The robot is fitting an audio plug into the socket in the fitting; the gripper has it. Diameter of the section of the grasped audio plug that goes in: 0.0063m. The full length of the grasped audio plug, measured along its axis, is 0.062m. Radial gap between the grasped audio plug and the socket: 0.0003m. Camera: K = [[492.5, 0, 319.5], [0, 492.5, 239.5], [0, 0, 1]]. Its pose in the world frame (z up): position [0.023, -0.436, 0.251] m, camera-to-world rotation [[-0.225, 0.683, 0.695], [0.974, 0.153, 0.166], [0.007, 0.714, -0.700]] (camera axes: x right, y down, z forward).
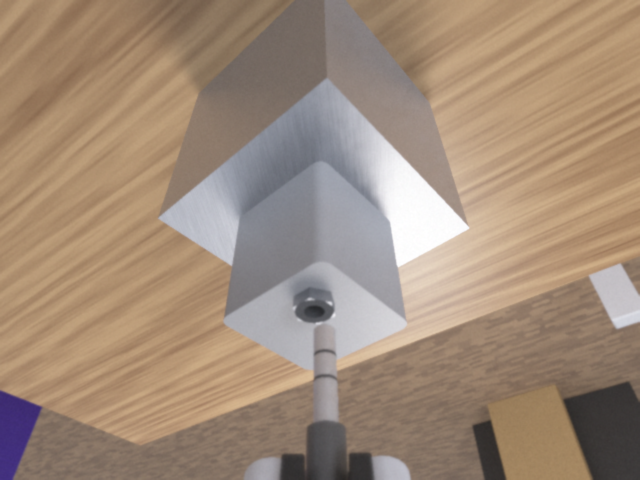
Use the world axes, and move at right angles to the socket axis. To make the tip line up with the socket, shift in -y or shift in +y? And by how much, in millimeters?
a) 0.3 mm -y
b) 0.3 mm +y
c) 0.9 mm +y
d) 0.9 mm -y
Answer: d
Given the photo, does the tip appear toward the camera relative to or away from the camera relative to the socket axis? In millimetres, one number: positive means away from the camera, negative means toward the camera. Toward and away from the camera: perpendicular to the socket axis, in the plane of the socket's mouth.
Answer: -8.8
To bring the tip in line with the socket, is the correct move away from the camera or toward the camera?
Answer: Away
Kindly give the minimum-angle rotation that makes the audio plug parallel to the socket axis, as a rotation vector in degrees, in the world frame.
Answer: [0, 0, 0]
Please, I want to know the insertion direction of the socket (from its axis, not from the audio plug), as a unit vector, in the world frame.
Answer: [0.00, 0.00, -1.00]
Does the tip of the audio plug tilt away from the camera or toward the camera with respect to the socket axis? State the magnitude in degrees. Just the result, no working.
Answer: 0.0 degrees
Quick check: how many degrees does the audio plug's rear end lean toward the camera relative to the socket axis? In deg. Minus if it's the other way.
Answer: 0.0
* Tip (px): (324, 328)
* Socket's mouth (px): (314, 311)
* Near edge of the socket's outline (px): (314, 305)
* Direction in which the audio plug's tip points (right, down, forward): [-0.01, -0.71, 0.70]
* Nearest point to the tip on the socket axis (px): (314, 344)
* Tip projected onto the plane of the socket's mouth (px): (323, 294)
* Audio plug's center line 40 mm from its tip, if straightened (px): (326, 471)
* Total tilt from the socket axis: 0.0 degrees
